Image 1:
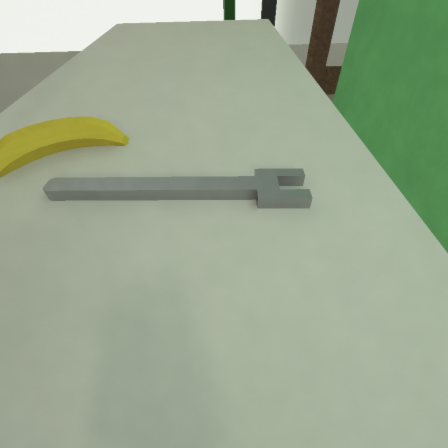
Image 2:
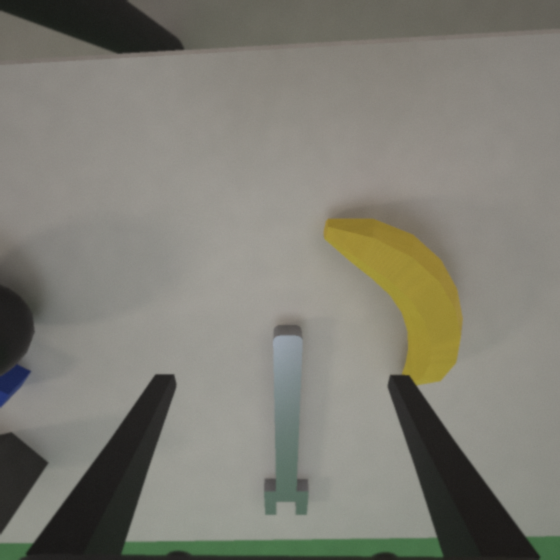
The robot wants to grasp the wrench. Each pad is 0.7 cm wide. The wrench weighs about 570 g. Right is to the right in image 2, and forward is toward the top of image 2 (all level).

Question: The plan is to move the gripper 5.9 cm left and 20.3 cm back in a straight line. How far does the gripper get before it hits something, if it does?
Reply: All the way
